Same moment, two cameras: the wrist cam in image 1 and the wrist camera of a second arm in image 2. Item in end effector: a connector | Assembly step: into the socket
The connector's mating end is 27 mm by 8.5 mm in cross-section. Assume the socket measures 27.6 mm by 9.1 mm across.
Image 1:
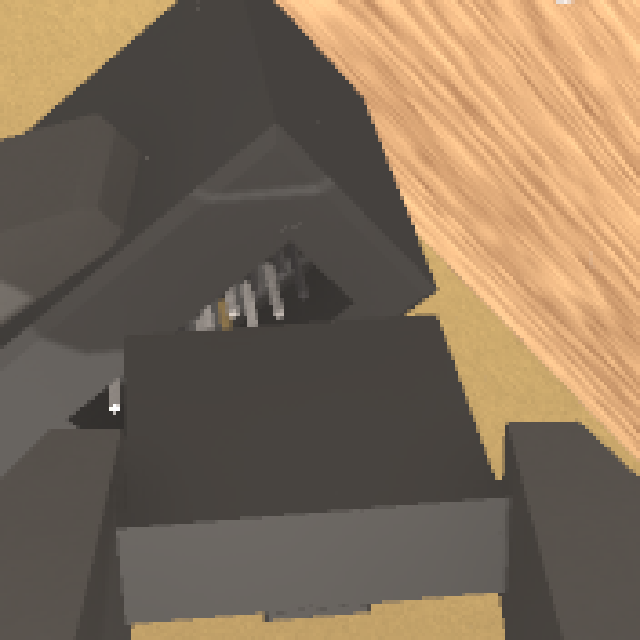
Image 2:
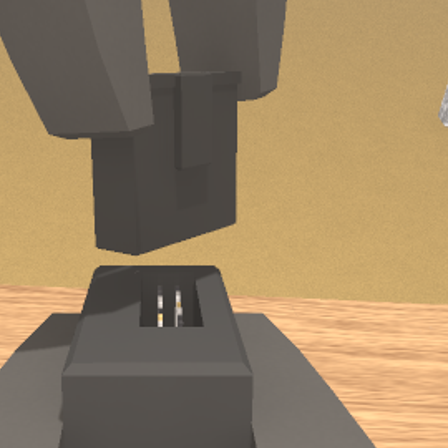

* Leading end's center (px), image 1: [282, 364]
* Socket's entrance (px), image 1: [209, 361]
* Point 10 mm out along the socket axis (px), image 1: [217, 424]
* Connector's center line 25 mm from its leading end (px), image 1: [316, 550]
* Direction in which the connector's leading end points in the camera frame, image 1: [-0.11, -0.50, 0.86]
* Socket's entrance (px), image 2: [169, 296]
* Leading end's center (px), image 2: [170, 235]
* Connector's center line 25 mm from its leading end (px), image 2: [167, 81]
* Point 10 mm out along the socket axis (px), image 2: [169, 235]
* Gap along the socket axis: 8.2 mm
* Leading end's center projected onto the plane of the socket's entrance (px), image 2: [170, 283]
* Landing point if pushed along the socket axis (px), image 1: [272, 314]

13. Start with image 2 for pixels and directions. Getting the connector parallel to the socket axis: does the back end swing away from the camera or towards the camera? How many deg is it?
0°

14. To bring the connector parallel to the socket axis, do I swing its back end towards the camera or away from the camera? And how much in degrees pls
0°

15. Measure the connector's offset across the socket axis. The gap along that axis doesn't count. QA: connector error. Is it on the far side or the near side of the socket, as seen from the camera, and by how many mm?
Far side, 7.6 mm

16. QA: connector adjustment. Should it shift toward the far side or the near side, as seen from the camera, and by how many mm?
Near side, 7.6 mm

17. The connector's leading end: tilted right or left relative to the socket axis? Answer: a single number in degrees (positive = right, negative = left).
+1

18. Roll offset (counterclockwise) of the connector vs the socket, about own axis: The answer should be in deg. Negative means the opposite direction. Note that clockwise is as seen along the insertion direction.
-39

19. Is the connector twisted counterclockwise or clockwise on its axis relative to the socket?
Clockwise
